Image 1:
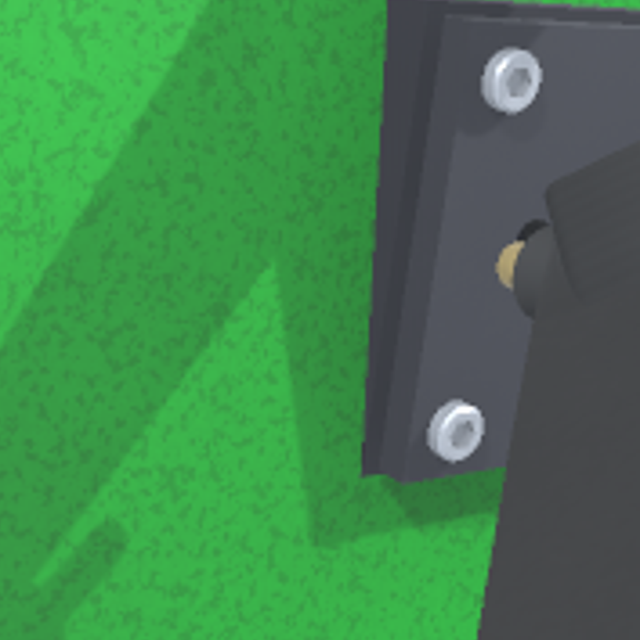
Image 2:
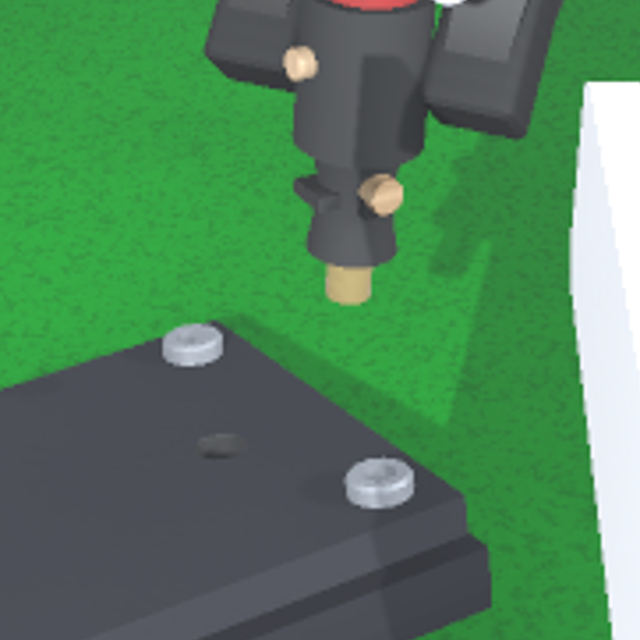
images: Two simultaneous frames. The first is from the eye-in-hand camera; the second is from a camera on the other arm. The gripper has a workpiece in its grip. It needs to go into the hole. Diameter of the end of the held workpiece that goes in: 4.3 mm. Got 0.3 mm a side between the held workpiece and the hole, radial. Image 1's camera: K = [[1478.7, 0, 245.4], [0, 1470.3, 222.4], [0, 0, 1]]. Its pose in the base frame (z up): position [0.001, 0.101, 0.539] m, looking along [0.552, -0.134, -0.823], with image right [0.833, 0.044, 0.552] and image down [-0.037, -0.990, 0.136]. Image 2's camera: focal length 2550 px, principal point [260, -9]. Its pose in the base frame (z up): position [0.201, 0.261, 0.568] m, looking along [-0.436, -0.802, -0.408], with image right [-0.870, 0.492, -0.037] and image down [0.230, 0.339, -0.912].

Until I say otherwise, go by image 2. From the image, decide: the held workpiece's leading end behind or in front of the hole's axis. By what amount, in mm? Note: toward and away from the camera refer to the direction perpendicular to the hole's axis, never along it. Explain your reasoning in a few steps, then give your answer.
Image 2: tip at [347, 294], hole at [220, 446]
Image 1: tip at [515, 265], hole at [533, 242]
Let g be the gap along the axis, d the offset away from image 2's camera, and s the offset to the right in image 2
s ≈ 13.5 mm
In image 2 it looks 12.6 mm out along the axis: 0.89 g + 0.46 d - 0.01 s = 12.6
In image 1 it looks 2.5 mm across the axis (down is positive): 0.99 d - 0.16 s = 2.5
Solving: g = 11.9 mm, d = 4.7 mm
Answer: behind, 4.7 mm
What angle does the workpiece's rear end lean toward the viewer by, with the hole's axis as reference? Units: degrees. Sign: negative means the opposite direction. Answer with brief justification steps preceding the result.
If it were straight, the workpiece would be seen about 65° from end-on
It's seen about 61° from end-on
Its rear end leans 65 - 61 = 4° toward the viewer, so its tip points away from the viewer
Answer: +4
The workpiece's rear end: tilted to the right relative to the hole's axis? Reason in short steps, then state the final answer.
Tip at [347, 294]
20 mm back along its center line: [361, 101]
If it were straight, that would be at [328, 96]
The difference has a component of 31.3 px to the right
At about 10.83 px/mm, that's 31.3 / 10.83 = 2.9 mm
Its rear end leans asin(2.9 / 20) = 8° that way, so its tip points to the left
Answer: yes
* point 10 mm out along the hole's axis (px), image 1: [605, 270]
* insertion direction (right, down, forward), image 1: [-0.54, -0.26, 0.80]
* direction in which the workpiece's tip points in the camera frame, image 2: [-0.05, 0.93, 0.37]
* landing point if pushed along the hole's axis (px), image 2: [358, 408]
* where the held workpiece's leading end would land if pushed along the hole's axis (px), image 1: [430, 230]
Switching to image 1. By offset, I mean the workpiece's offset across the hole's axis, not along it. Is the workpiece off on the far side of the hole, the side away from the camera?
No
